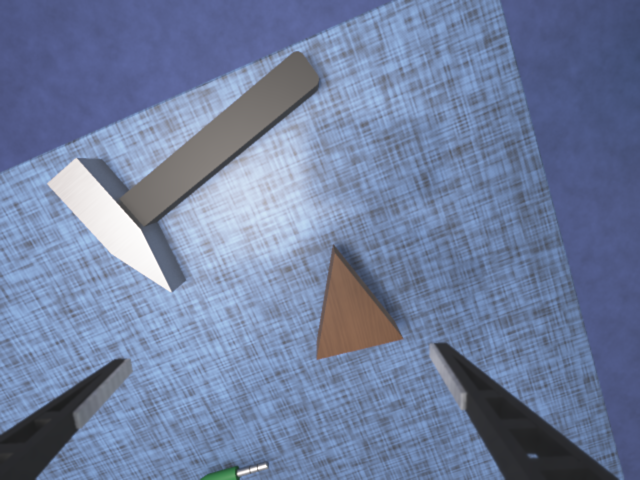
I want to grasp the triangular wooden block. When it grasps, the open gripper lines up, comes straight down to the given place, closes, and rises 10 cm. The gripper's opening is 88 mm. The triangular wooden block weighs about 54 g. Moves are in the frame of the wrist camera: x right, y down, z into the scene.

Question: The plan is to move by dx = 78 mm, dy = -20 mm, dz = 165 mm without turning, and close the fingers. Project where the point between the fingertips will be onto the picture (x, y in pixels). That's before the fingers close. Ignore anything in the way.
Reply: (406, 258)

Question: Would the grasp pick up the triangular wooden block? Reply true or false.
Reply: false
